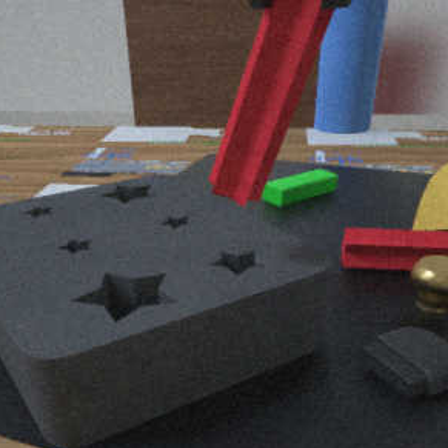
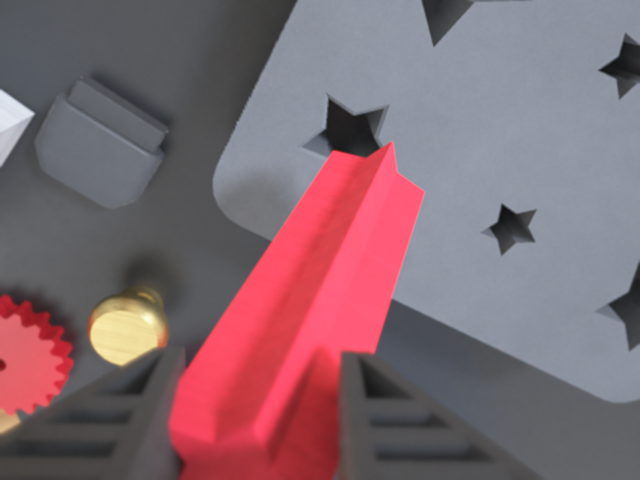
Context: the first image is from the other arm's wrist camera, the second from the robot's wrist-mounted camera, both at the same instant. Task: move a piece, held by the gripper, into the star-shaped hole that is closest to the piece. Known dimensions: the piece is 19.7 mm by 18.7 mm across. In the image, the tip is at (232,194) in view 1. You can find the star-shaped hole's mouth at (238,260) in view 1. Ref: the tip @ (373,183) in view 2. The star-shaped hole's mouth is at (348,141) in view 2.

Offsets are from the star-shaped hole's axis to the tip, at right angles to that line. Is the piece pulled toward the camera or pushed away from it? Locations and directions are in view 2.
pushed
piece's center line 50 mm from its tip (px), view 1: (288,38)
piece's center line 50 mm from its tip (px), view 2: (291,354)
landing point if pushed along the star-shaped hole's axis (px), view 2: (363,148)
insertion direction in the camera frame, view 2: [-0.02, -0.43, 0.90]
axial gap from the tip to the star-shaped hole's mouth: 24 mm
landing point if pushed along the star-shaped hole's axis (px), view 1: (231,256)
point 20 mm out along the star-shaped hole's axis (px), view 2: (354,168)
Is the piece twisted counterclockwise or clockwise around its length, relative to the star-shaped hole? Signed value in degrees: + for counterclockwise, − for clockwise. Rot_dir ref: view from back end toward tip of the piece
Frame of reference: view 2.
26.9
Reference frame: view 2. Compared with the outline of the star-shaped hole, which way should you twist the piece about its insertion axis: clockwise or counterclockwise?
Twist it clockwise.
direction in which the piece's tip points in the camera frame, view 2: [0.29, -0.53, 0.80]
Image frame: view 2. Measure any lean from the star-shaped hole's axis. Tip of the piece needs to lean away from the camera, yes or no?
Yes
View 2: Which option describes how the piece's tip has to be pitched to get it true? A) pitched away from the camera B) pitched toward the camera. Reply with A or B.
A
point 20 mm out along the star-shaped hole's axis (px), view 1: (238,208)
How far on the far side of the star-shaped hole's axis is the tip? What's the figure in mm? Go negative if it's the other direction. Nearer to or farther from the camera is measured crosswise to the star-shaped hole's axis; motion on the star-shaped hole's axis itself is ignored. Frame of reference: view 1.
3
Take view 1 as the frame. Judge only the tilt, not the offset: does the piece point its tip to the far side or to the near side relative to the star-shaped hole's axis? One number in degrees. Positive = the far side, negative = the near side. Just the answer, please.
0.9
